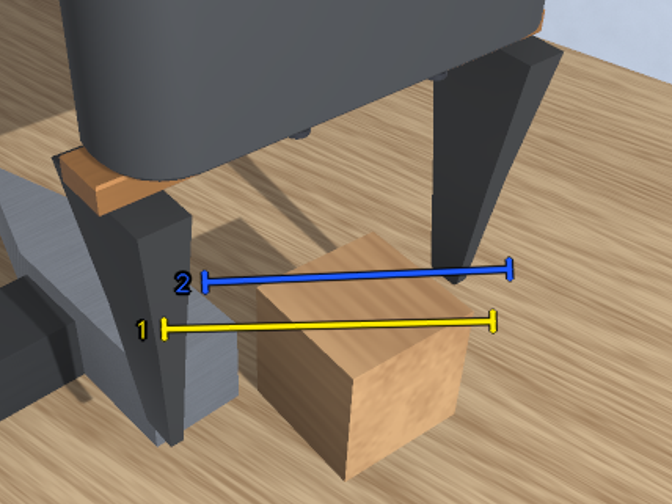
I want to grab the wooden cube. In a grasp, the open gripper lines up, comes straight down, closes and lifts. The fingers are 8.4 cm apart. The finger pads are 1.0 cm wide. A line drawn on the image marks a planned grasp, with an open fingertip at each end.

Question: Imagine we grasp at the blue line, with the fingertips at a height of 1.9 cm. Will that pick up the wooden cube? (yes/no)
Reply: no
